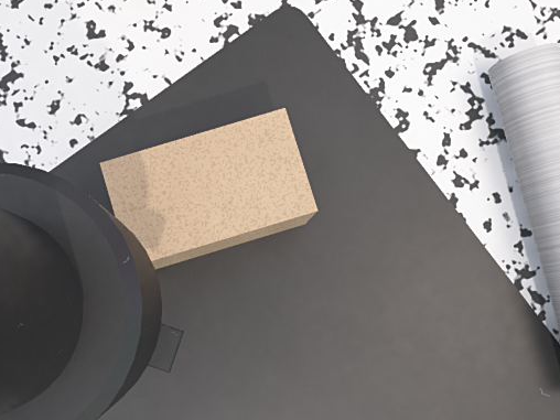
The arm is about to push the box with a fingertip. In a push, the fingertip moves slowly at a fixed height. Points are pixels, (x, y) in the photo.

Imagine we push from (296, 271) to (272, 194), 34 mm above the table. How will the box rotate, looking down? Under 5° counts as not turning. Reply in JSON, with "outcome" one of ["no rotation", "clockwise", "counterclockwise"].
{"outcome": "counterclockwise"}
